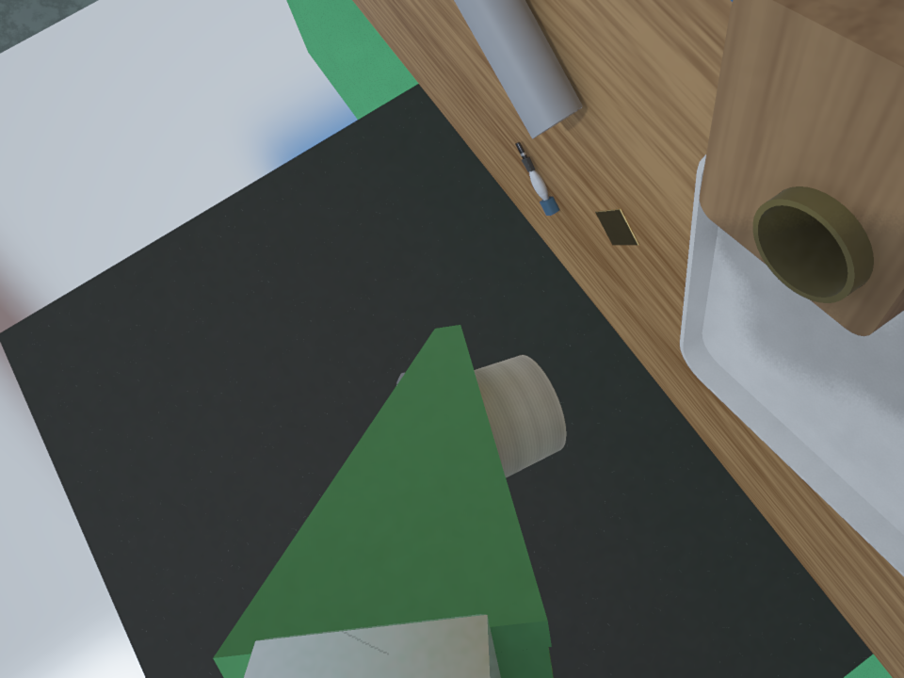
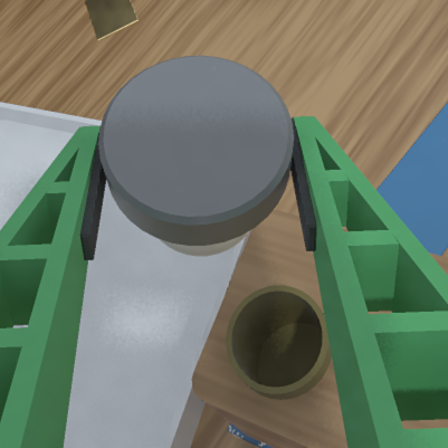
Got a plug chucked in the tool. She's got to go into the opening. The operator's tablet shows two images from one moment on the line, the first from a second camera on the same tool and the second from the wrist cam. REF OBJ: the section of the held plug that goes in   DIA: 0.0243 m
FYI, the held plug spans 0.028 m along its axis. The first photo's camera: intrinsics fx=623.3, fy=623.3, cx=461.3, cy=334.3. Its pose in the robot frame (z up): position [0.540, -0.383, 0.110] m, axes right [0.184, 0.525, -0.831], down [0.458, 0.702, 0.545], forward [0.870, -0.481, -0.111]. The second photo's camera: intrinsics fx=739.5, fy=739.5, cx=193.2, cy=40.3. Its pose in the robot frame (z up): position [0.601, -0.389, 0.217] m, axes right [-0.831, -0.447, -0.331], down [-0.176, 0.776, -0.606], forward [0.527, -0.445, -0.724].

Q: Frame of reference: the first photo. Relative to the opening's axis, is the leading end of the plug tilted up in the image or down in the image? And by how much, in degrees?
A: down, 11 degrees

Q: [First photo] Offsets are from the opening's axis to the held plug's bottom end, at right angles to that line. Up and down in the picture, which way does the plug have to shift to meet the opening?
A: Down

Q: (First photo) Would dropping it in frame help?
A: Yes

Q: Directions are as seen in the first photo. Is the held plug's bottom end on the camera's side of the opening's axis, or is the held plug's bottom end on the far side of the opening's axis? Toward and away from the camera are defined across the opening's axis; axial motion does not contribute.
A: far side

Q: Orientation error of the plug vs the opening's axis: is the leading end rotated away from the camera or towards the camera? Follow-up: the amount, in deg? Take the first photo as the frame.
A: away, 13 degrees

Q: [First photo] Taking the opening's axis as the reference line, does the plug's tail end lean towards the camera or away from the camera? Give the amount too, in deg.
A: towards, 13 degrees
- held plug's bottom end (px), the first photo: [538, 402]
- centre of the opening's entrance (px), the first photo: [799, 252]
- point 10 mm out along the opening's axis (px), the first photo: [766, 274]
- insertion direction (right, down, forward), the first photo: [0.83, -0.54, 0.11]
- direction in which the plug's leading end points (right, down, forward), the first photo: [0.90, -0.32, 0.29]
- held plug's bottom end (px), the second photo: [201, 201]
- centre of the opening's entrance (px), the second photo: [276, 337]
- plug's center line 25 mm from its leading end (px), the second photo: [196, 139]
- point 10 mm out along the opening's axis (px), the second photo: [266, 325]
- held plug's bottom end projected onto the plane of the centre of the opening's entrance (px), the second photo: [286, 318]
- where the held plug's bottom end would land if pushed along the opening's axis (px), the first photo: [782, 236]

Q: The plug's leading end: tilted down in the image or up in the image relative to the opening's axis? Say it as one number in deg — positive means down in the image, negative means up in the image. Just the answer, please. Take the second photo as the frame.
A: -2

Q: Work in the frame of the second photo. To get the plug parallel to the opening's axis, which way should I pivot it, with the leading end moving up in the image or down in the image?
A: down

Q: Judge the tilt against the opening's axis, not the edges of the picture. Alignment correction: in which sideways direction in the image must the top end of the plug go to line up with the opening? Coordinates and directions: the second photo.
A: Left

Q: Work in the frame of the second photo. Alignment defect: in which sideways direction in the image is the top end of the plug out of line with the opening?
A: Right

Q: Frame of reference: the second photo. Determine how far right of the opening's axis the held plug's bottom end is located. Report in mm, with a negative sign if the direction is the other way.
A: 3.1

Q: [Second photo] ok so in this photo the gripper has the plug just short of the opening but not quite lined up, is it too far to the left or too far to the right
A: too far to the right
